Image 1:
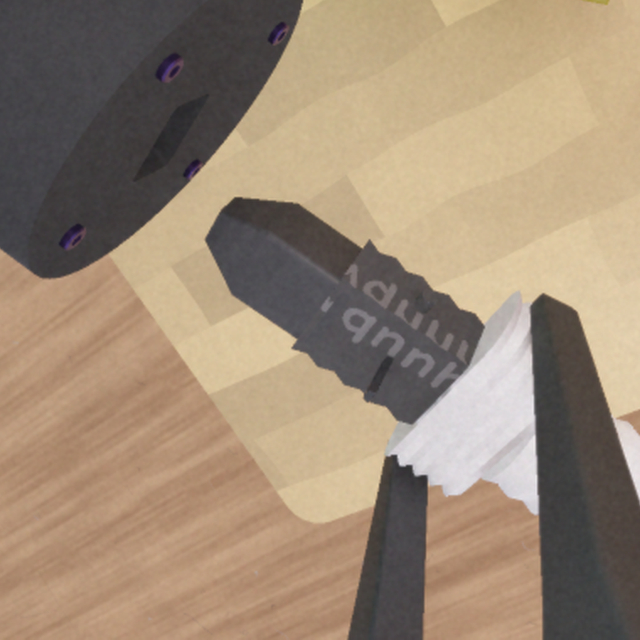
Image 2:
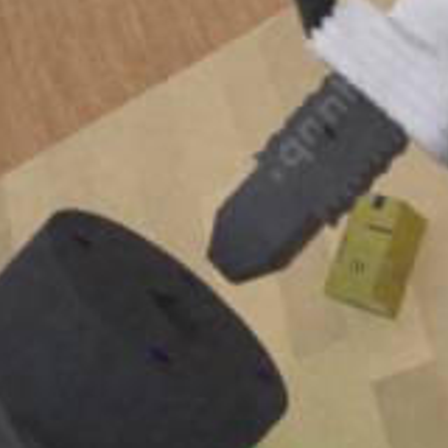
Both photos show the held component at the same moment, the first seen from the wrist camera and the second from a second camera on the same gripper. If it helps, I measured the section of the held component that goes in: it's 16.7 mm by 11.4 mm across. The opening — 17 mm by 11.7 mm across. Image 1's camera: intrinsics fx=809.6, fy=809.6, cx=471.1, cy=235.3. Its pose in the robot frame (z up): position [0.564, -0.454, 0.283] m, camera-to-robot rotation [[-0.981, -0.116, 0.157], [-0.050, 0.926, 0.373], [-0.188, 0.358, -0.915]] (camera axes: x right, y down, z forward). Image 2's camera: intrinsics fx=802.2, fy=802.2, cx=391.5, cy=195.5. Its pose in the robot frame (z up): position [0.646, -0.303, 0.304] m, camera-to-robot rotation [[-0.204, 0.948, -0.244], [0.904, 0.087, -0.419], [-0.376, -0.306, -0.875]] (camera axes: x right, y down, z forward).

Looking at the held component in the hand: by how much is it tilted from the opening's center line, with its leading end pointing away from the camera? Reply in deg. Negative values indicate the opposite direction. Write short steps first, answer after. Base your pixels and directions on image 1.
If it were straight, the held component would be seen about 80° from end-on
It's seen about 81° from end-on
Its rear end leans 81 - 80 = 1° away from the camera, so its leading end points towards the camera
Answer: -1
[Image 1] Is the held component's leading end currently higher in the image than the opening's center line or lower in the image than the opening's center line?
lower
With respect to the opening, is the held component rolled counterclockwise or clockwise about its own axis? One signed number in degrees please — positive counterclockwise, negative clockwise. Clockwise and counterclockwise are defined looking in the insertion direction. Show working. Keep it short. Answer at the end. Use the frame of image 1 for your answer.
Across its leading end, its midline runs from [211, 232] to [228, 202]
Matched to the opening, that would run from [209, 234] to [230, 201]
So it's rolled about 11° counterclockwise
Answer: 11
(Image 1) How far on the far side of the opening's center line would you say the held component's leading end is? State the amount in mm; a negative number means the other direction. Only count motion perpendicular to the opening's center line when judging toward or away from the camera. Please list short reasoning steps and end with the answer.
Image 1: leading end at [219, 218], opening at [171, 137]
Image 2: leading end at [222, 271], opening at [180, 318]
Let g be the gap along the axis, d the offset away from image 1's camera, and s the offset downward in image 1
s ≈ 5.7 mm
In image 1 it looks 14.0 mm out along the axis: 0.96 g + 0.26 d - 0.01 s = 14.0
In image 2 it looks -0.1 mm across the axis (right is positive): 0.92 d + 0.4 s = -0.1
Solving: g = 15.3 mm, d = -2.6 mm
Answer: -2.6
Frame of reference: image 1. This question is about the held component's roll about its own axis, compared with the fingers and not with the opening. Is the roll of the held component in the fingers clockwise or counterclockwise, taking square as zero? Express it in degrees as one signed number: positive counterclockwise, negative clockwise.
0
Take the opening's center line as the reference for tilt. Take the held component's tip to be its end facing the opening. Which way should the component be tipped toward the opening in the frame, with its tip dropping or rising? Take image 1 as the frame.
rising
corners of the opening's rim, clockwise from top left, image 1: [176, 107], [211, 92], [167, 165], [130, 184]
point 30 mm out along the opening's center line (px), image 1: [312, 246]
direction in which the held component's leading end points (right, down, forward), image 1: [-0.81, -0.58, -0.11]
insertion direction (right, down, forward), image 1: [-0.78, -0.62, -0.08]
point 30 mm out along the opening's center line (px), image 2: [273, 217]
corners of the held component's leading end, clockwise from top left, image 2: [204, 257], [215, 261], [239, 285], [228, 282]
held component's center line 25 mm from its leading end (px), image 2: [302, 183]
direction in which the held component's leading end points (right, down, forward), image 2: [-0.67, 0.74, -0.02]
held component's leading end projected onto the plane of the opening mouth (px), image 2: [173, 325]
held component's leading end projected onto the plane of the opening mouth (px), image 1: [145, 160]
